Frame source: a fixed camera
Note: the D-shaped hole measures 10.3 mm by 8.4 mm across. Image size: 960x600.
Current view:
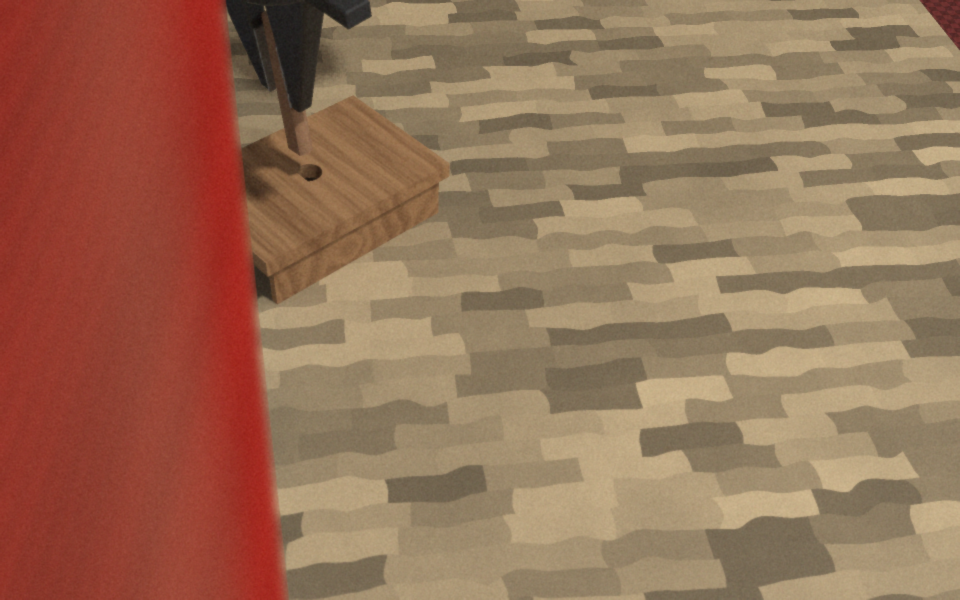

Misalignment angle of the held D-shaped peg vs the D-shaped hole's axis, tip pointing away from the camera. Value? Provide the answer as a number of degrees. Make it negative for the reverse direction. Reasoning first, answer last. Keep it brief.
Tip at (300, 149)
10 mm back along its center line: (295, 125)
If it were straight, that would be at (297, 126)
The difference has a component of 1.5 px farther from the camera
At about 1.67 px/mm, that's 1.5 / 1.67 = 0.9 mm
Its upper end leans asin(0.9 / 10) = 5° that way, so its tip points closer to the camera
Answer: -5
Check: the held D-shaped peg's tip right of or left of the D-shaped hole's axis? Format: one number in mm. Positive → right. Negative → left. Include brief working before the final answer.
Tip at (300, 149), D-shaped hole at (308, 172)
Gap along the axis ≈ 12.1 mm
Pushed straight in, it lands at (302, 175)
Its miss has a component of 5.9 px left
Scale that way ≈ 2.72 px/mm
Offset = 5.9 / 2.72 = 2.2 mm
Answer: -2.2
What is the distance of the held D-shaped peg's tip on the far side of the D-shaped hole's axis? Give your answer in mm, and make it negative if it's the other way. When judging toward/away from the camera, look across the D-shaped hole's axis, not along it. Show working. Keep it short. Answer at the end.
Tip at (300, 149), D-shaped hole at (308, 172)
Gap along the axis ≈ 12.1 mm
Pushed straight in, it lands at (302, 175)
Its miss has a component of 2.7 px closer to the camera
Scale that way ≈ 1.69 px/mm
Offset = 2.7 / 1.69 = 1.6 mm
Answer: -1.6
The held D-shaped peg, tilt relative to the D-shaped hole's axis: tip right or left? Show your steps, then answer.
Tip at (300, 149)
10 mm back along its center line: (295, 125)
If it were straight, that would be at (297, 126)
The difference has a component of 2.3 px left
At about 2.83 px/mm, that's 2.3 / 2.83 = 0.8 mm
Its upper end leans asin(0.8 / 10) = 5° that way, so its tip points right
Answer: right
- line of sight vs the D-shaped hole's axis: 52°
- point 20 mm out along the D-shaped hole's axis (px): (304, 128)
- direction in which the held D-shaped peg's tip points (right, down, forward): [0.06, 0.75, 0.66]
